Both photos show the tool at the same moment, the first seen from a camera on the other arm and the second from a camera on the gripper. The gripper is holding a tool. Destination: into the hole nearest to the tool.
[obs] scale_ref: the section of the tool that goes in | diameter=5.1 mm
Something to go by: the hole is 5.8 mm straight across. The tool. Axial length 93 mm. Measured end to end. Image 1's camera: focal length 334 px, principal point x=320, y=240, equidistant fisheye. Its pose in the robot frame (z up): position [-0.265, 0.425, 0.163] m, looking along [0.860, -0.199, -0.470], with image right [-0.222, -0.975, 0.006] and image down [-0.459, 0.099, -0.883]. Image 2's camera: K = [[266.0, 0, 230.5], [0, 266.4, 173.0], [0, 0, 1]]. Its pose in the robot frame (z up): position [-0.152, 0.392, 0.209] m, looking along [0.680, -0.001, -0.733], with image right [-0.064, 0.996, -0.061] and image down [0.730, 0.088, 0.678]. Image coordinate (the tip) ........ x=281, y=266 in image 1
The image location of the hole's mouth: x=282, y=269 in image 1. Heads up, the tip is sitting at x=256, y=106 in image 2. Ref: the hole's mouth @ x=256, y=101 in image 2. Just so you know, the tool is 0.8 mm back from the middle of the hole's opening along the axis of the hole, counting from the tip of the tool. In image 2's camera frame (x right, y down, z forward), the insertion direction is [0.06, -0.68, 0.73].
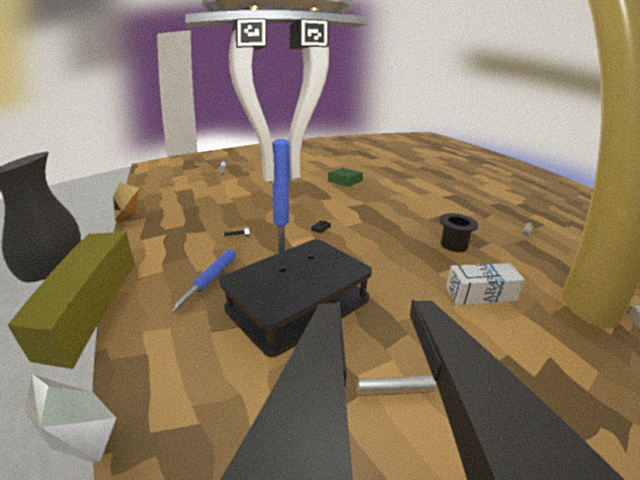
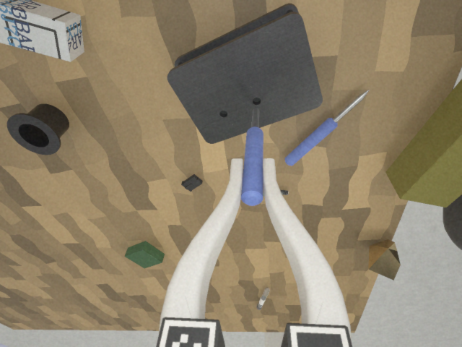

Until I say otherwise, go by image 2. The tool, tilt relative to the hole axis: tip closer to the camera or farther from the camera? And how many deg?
0°
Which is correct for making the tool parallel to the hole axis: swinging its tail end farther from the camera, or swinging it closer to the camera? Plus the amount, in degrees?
0°
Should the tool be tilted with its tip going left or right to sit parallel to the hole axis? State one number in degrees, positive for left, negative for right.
2
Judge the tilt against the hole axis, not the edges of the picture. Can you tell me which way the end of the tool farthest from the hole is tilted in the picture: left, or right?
Left
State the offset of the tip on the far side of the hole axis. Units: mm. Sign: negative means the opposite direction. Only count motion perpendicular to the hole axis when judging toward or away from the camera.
3.3
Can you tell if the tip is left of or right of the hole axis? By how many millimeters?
left, 0.5 mm
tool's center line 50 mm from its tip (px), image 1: x=280, y=203
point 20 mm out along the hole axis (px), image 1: x=281, y=246
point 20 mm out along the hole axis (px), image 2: x=257, y=115
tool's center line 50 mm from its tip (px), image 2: x=254, y=147
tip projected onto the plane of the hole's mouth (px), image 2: x=256, y=105
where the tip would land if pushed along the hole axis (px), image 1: x=282, y=267
